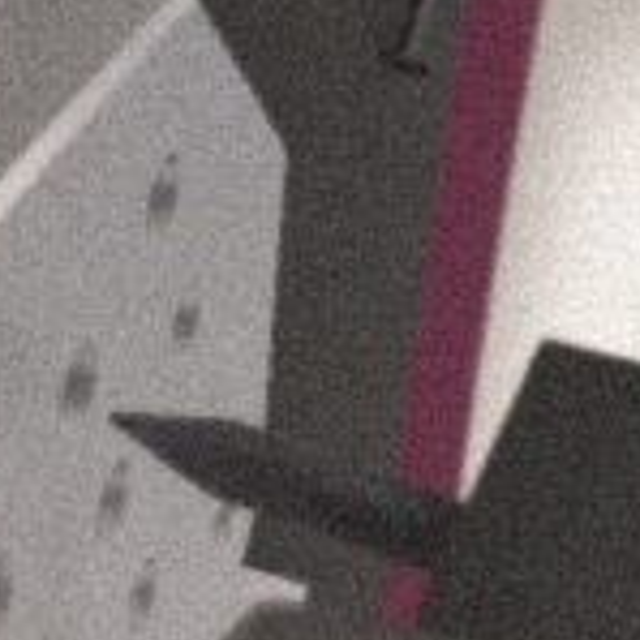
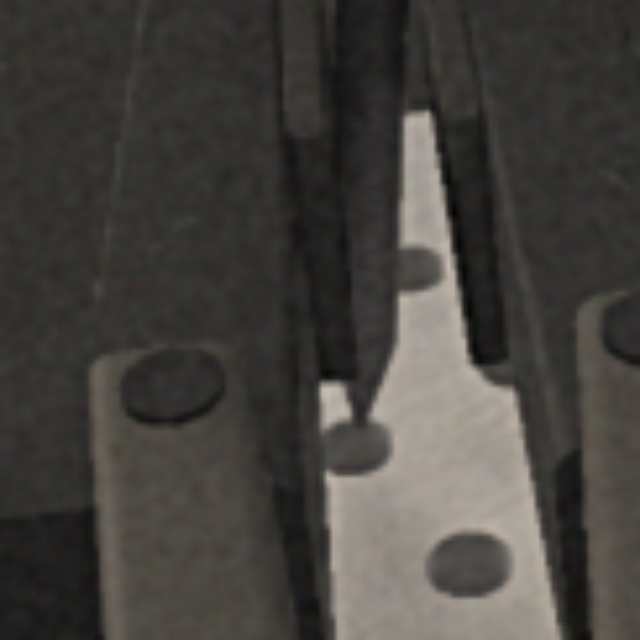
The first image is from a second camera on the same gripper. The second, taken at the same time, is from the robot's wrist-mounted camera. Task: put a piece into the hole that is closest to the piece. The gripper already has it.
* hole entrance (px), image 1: (79, 388)
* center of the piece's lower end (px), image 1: (111, 416)
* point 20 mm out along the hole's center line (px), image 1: (401, 468)
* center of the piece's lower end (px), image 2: (360, 426)
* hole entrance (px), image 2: (353, 446)
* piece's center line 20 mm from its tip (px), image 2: (367, 176)
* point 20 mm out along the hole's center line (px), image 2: (321, 206)
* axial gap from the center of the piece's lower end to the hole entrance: 3 mm
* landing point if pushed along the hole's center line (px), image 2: (364, 455)
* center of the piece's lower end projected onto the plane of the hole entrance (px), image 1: (71, 406)
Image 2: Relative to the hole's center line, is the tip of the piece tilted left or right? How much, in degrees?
left, 8°
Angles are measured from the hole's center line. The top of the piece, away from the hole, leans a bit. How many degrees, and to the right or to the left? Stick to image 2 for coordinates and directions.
8° to the right
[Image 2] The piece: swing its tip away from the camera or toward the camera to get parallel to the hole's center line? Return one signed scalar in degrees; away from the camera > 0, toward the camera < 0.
0
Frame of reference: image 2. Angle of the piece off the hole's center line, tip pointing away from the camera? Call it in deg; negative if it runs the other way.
0
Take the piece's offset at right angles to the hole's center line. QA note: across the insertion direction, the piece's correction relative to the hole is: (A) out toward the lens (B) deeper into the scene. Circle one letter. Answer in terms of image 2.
B
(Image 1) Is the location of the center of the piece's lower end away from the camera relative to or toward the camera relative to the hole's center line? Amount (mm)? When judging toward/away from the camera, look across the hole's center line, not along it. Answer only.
0 mm
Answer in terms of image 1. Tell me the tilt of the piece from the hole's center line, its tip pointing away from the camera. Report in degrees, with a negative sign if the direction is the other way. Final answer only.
-5
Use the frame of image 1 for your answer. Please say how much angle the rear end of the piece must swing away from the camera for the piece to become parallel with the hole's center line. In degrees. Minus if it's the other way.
-5
